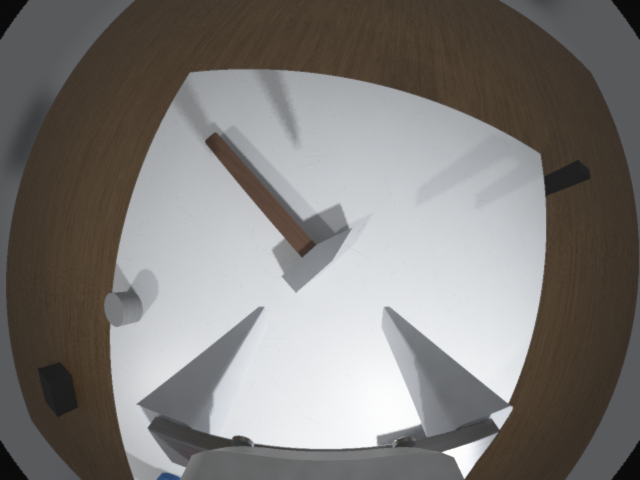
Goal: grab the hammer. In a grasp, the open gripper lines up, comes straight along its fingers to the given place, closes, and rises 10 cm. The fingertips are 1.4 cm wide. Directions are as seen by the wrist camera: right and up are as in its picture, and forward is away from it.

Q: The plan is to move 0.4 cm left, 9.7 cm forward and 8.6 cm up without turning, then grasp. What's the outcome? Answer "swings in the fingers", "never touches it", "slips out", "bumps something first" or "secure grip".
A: never touches it

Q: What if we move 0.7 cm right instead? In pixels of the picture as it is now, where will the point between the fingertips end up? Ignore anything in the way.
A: (336, 318)

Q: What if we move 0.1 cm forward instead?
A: (324, 318)
